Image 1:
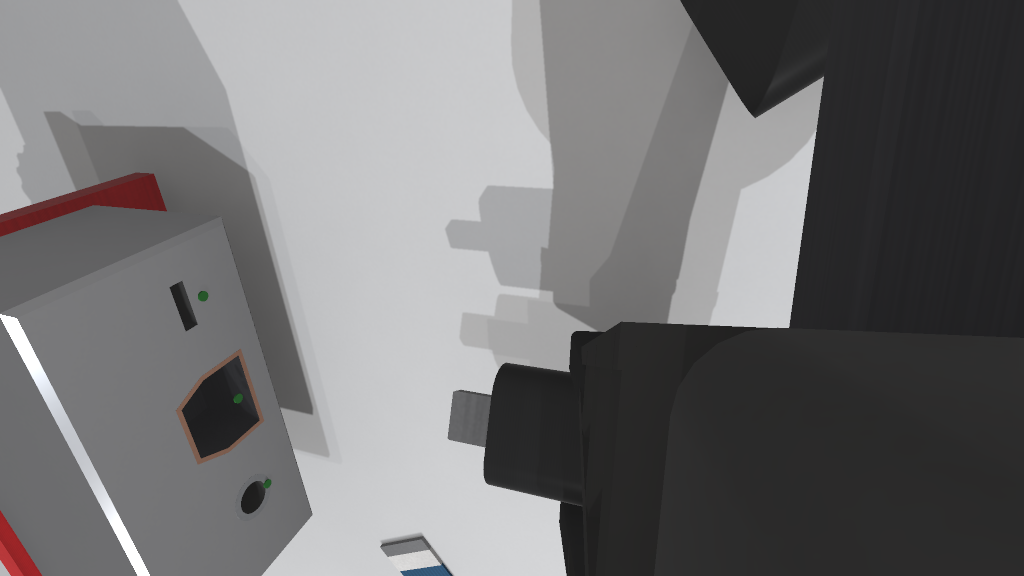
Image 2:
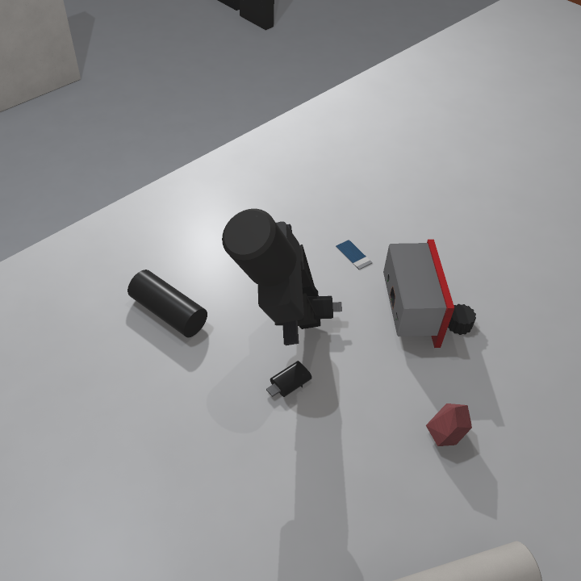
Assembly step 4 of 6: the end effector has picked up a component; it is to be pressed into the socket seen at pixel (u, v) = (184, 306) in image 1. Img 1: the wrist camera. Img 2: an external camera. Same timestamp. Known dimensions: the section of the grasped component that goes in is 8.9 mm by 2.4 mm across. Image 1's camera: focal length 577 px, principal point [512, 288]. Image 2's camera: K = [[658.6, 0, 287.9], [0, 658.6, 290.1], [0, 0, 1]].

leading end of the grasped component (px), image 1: [453, 414]
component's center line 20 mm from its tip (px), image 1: [558, 434]
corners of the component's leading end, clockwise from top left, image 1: [453, 391], [458, 390], [453, 436], [447, 438]
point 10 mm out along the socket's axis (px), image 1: [225, 313]
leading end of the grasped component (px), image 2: [341, 306]
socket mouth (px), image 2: [397, 316]
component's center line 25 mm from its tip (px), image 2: [315, 307]
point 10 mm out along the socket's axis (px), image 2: [386, 316]
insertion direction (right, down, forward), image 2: [1.00, -0.03, 0.07]
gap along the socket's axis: 48 mm
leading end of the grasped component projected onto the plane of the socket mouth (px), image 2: [391, 305]
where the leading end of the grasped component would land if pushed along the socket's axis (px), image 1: [251, 372]

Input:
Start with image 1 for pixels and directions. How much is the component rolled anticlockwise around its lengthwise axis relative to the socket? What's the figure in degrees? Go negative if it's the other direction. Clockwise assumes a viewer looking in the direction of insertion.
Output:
-31

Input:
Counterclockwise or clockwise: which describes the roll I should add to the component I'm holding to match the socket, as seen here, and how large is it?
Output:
Counterclockwise, 31°.

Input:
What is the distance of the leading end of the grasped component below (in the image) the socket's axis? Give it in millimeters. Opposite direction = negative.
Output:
10

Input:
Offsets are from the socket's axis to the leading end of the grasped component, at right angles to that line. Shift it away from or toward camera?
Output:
Toward

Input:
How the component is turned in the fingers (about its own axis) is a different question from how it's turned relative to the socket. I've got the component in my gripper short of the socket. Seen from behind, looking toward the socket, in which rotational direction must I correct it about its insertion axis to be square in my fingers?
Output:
Counter-clockwise

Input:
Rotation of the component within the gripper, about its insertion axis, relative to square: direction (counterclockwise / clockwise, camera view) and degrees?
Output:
clockwise, 14°
